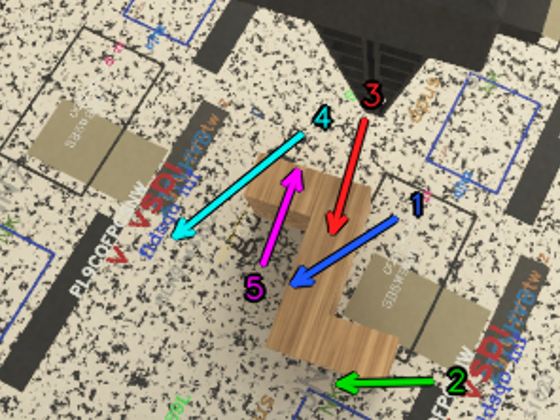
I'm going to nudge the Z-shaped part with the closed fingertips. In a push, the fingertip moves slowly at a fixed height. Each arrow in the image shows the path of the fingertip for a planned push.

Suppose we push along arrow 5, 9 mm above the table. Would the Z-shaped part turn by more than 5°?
Yes.
